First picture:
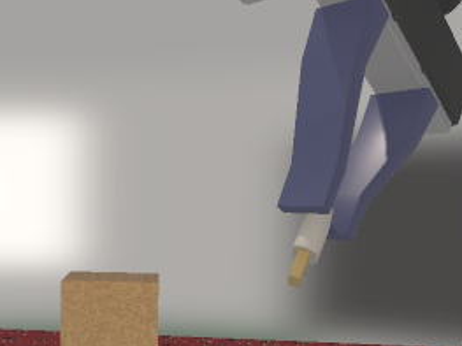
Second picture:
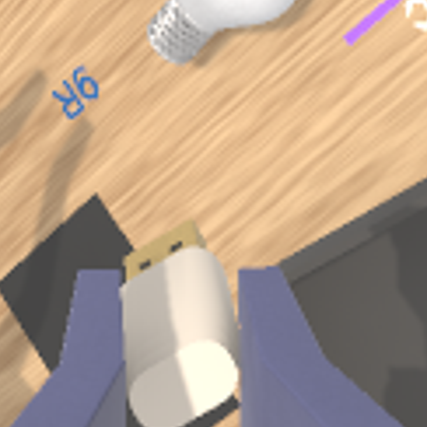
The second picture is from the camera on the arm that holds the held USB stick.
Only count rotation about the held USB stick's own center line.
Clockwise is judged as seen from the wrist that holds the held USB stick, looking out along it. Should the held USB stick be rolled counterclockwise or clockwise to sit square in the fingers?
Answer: clockwise
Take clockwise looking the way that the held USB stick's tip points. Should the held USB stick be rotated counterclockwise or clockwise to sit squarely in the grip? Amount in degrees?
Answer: clockwise, 29°
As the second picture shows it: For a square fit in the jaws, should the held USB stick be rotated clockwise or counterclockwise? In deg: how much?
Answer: clockwise, 29°
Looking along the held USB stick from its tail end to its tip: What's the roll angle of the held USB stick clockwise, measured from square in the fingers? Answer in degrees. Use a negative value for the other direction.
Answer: -29
